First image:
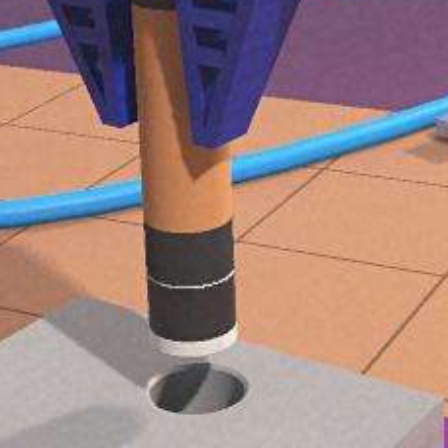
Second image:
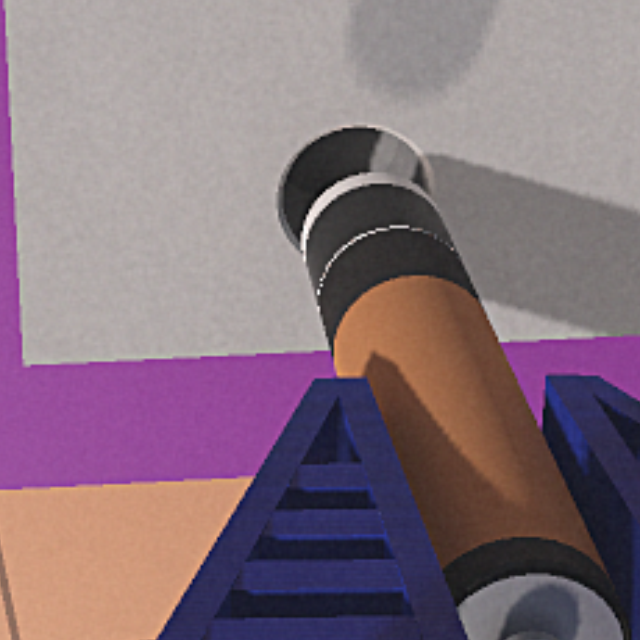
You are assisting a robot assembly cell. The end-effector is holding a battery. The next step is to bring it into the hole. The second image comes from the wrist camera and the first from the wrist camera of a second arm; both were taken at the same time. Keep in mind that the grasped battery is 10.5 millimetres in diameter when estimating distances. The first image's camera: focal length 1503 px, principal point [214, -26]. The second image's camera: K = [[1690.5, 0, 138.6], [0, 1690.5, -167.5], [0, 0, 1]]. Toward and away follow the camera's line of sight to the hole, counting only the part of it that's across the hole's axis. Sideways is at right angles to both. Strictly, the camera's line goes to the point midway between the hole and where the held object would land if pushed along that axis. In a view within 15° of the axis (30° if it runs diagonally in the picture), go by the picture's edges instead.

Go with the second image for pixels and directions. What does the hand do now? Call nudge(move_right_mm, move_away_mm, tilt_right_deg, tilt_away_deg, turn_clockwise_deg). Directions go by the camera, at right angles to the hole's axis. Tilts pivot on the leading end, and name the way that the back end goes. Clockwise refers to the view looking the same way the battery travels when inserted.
nudge(-0.1, 0.2, 0, 0, 0)

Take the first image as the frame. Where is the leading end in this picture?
[193, 338]

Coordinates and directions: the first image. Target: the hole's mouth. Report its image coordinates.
[197, 388]

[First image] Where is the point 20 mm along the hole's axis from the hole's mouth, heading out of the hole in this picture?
[189, 232]

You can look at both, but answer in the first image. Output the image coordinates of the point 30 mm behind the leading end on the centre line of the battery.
[182, 98]

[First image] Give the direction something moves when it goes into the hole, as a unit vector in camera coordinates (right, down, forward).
[0.04, 0.97, 0.22]

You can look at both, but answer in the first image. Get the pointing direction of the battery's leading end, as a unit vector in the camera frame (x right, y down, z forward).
[0.04, 0.97, 0.23]

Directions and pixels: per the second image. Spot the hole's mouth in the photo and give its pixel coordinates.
[356, 198]

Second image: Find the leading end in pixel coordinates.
[371, 235]

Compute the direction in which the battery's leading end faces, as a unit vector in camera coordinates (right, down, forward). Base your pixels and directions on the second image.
[-0.04, -0.24, 0.97]

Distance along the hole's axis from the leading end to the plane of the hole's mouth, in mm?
6.6 mm

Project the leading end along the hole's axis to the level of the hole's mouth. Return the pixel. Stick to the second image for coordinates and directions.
[356, 196]

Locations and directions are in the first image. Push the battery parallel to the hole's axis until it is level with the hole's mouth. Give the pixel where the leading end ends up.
[196, 388]
